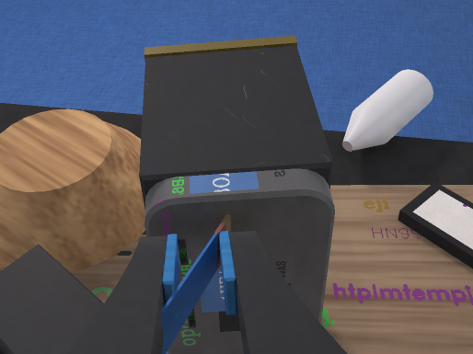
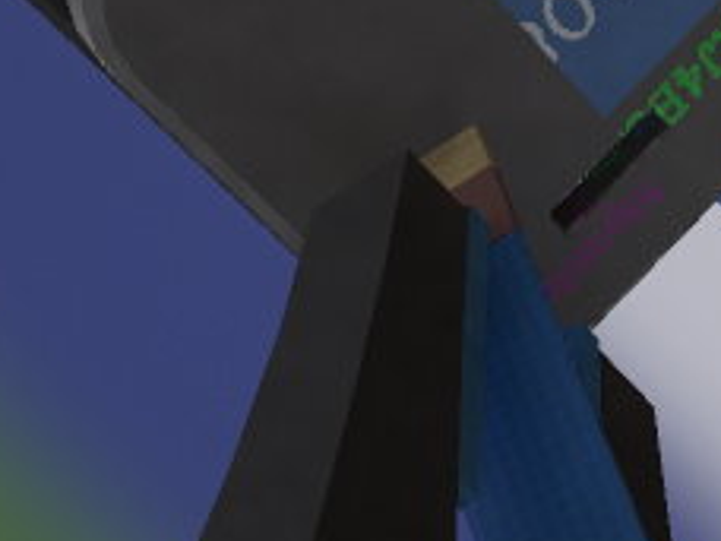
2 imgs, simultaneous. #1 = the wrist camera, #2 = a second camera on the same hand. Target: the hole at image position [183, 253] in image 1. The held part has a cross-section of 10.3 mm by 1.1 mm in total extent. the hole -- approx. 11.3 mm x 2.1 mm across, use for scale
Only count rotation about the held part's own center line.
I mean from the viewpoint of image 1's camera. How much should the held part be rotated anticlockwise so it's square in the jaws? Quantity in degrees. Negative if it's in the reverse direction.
4

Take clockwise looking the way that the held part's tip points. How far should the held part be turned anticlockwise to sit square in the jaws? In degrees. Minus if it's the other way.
4

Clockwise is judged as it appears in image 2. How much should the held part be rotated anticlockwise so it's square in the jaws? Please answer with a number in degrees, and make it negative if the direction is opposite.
4
